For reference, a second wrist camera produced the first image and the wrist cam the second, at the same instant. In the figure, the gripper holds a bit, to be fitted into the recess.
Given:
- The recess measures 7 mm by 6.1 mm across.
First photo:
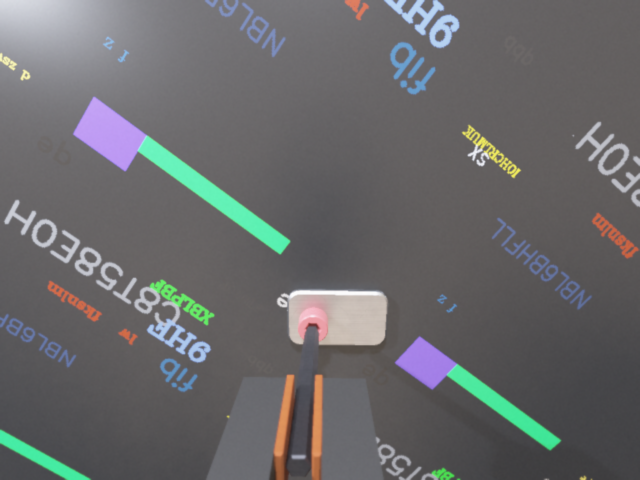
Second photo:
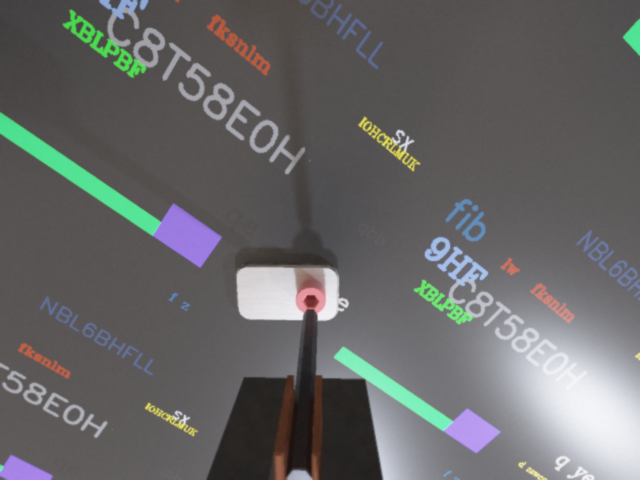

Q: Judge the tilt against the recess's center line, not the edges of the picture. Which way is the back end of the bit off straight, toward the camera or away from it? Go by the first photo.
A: Toward the camera, by 3.7°.
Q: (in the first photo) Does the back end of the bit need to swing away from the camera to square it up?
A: Yes
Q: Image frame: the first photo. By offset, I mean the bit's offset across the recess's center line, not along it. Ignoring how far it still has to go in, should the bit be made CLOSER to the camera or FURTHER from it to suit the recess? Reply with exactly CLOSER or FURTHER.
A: FURTHER
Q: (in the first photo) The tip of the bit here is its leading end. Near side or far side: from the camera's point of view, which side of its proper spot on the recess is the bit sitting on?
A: Near side
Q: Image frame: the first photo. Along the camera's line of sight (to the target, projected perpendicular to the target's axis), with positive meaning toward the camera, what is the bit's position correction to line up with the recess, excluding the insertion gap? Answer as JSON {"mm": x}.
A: {"mm": -2.6}
